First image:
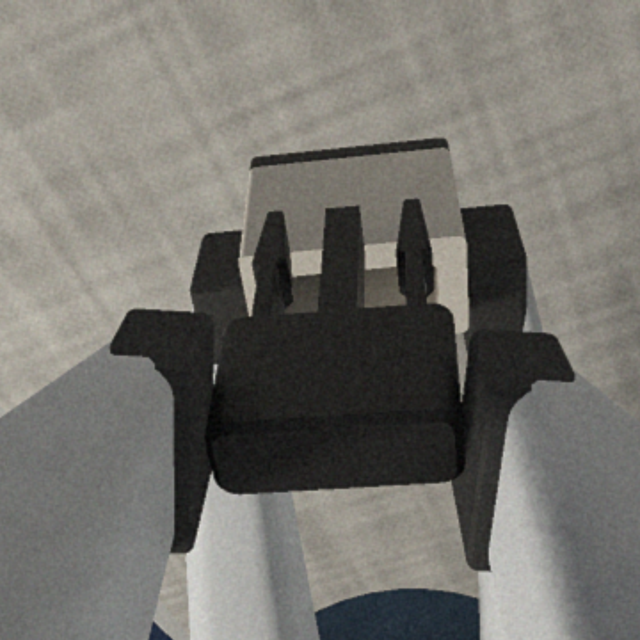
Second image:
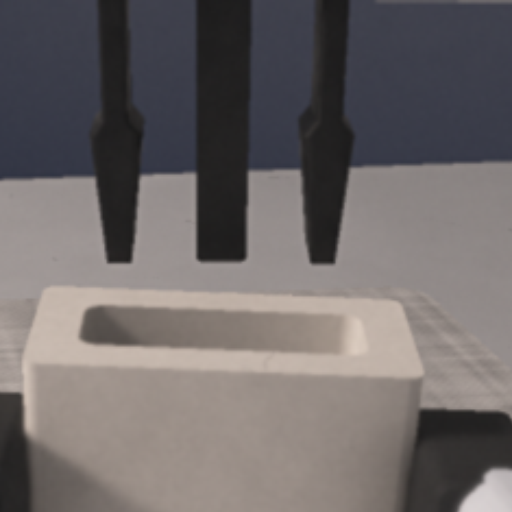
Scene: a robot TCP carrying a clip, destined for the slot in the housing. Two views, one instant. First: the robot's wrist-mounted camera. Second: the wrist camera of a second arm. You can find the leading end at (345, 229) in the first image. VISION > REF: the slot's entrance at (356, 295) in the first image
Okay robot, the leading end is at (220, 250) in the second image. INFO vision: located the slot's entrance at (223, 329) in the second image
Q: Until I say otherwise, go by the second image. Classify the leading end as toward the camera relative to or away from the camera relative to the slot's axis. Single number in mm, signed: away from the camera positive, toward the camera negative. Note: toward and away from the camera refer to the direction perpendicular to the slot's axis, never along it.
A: 12.9

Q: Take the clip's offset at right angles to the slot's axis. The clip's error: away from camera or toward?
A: Away from the camera.
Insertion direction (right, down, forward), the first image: [0.00, -0.66, 0.75]

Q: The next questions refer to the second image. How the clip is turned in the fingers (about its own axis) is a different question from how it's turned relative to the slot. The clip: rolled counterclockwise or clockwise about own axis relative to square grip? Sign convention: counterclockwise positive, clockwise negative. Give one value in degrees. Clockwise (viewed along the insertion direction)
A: 10
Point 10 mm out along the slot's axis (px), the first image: (357, 336)
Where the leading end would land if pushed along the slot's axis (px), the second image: (219, 276)
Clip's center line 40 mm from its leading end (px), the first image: (336, 421)

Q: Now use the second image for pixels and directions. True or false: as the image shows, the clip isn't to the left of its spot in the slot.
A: False
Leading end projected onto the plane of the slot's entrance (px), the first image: (345, 220)

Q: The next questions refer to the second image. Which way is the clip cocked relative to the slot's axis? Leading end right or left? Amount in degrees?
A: Right, 2 degrees

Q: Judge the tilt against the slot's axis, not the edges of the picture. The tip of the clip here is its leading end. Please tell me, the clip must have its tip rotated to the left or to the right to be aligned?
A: To the left.
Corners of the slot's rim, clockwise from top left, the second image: (85, 304), (360, 315), (370, 356), (76, 344)
